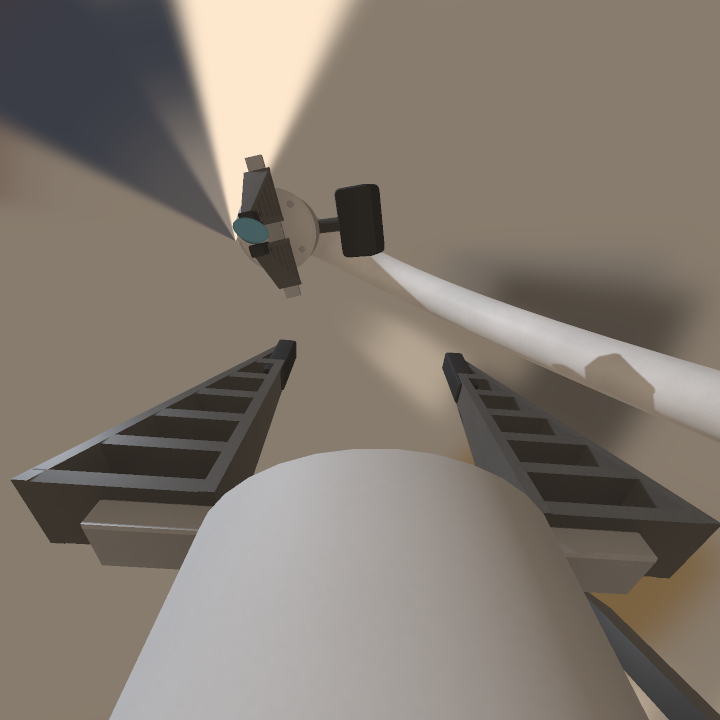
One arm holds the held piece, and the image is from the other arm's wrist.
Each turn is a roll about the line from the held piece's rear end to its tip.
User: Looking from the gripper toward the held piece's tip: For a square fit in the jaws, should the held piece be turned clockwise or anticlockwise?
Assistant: clockwise

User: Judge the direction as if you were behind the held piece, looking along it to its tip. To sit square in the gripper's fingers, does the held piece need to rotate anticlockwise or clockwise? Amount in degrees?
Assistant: 29 degrees clockwise

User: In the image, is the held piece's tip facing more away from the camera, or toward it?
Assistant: toward
